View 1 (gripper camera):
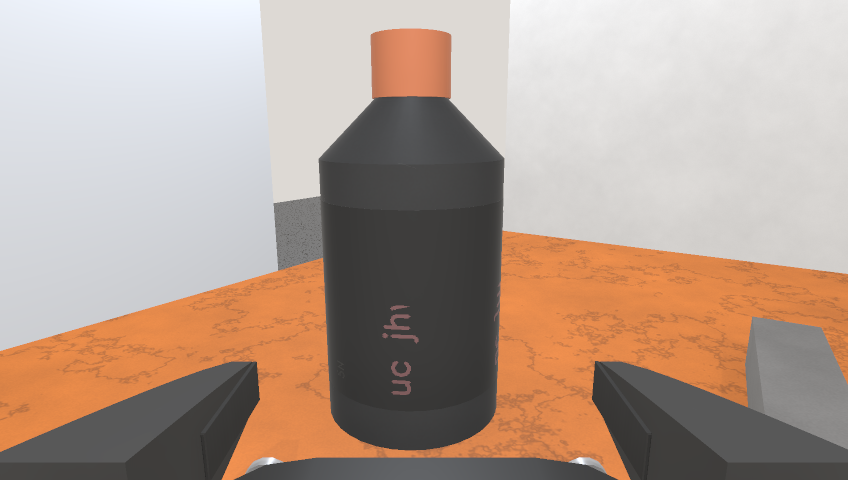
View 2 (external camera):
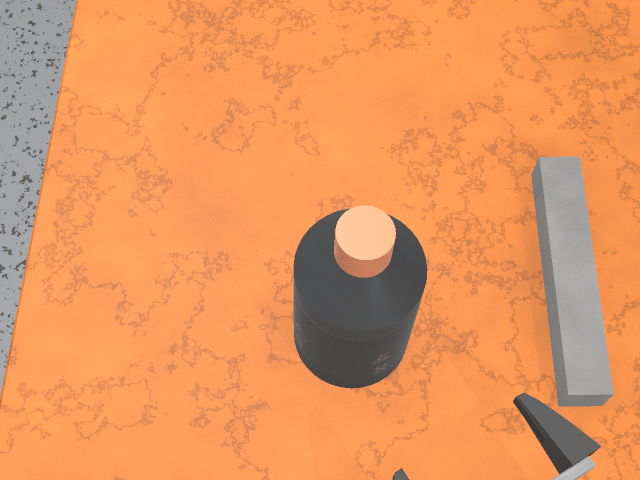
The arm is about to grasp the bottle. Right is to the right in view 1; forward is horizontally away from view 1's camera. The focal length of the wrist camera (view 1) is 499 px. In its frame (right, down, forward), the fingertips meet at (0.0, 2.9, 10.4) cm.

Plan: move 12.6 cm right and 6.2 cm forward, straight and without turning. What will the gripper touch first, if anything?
Nothing

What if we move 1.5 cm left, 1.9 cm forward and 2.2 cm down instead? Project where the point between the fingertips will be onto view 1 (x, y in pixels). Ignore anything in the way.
(365, 421)

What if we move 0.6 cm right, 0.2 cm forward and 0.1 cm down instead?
(454, 380)

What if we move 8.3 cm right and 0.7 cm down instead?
(816, 408)
